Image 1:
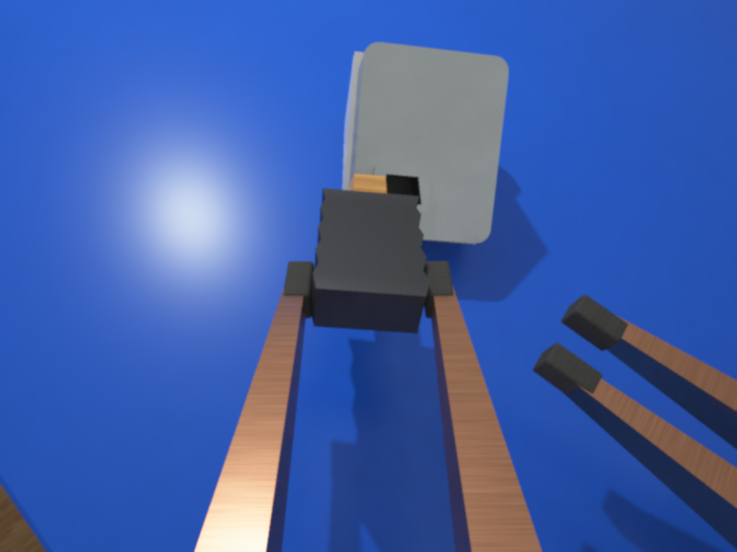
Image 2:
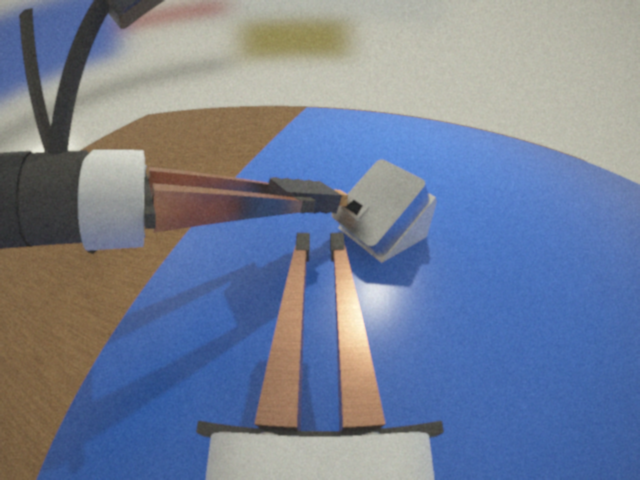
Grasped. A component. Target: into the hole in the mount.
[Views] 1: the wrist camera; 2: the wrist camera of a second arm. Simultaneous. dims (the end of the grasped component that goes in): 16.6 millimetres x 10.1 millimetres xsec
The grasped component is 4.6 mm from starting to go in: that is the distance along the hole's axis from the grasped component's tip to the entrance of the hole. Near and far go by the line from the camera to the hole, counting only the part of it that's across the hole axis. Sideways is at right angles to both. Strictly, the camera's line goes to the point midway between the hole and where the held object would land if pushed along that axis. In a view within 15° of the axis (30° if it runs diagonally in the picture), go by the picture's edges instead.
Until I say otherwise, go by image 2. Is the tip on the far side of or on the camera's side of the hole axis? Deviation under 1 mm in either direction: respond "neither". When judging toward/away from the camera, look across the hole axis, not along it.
Far side
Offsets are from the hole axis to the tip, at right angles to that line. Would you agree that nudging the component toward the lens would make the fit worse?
No
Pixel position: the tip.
[342, 197]
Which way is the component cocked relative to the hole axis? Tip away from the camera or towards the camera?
Away
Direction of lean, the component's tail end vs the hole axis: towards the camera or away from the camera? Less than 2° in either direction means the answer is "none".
Towards
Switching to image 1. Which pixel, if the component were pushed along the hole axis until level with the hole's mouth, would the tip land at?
[367, 185]
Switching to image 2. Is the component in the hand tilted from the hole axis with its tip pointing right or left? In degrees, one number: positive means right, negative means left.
33
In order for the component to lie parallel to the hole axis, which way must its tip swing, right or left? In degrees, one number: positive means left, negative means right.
33
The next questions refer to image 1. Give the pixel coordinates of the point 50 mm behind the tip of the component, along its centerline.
[368, 267]
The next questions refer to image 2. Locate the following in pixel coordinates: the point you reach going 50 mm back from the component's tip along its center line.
[297, 195]
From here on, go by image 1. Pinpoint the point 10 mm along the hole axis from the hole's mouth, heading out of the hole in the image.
[405, 189]
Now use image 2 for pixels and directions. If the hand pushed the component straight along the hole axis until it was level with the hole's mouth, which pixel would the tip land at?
[344, 200]
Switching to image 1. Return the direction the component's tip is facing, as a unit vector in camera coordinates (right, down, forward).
[0.00, -0.67, 0.75]
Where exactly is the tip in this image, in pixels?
[368, 185]
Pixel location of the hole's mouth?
[401, 189]
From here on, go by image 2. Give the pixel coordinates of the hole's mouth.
[354, 206]
